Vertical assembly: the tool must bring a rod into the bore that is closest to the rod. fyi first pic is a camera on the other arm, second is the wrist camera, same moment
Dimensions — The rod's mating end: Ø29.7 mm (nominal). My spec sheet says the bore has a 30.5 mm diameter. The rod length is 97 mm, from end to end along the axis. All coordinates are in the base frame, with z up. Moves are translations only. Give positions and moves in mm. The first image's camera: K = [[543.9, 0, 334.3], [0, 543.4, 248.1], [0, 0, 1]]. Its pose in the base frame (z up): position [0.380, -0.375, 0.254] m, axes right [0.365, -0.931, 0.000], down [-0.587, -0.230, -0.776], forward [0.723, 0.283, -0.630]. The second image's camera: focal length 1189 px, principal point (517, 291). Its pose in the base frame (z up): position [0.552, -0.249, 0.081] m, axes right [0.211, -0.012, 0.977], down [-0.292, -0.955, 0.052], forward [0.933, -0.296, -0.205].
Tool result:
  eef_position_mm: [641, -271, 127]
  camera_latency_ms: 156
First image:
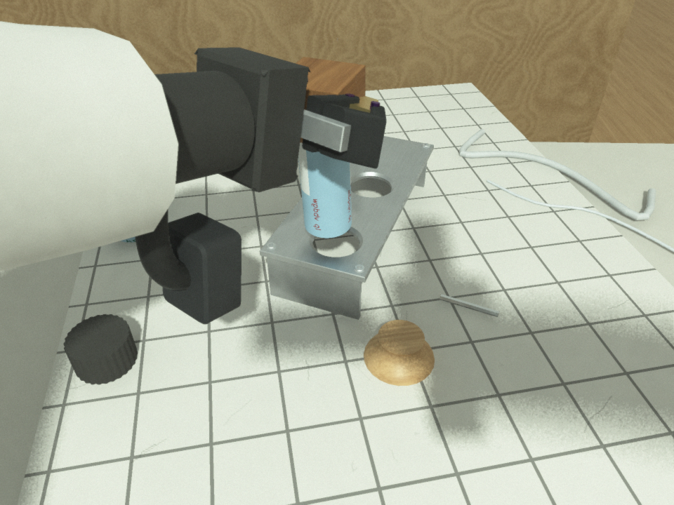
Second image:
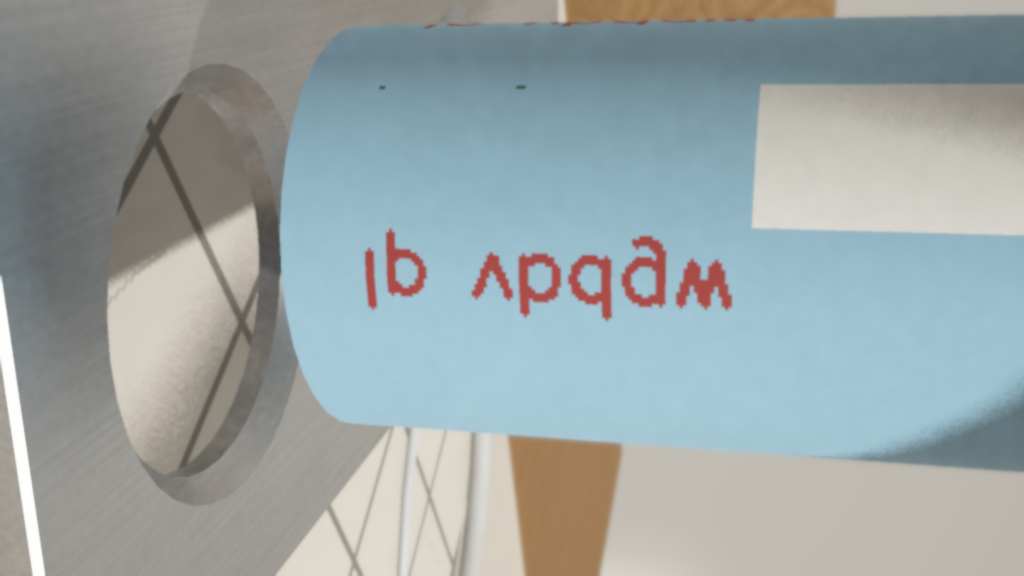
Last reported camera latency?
156 ms
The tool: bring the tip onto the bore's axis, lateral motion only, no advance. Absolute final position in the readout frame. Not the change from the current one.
[641, -276, 127]
